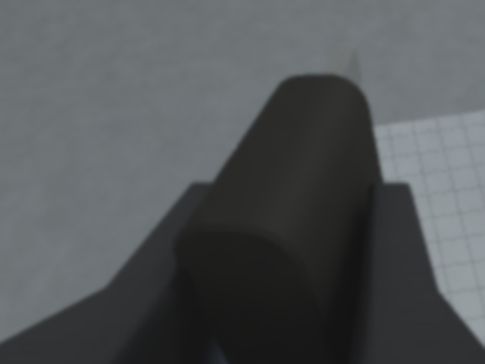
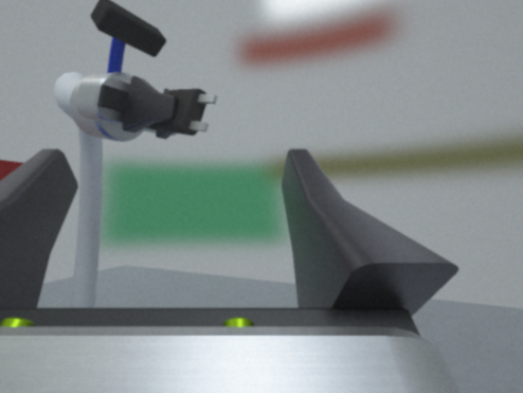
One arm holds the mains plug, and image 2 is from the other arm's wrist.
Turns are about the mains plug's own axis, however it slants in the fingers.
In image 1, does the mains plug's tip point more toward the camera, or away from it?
Away
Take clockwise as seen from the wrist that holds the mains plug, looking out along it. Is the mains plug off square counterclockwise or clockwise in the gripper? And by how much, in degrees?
8 deg counterclockwise
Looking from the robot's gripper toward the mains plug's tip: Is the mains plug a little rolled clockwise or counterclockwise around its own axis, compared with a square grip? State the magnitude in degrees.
8 deg counterclockwise
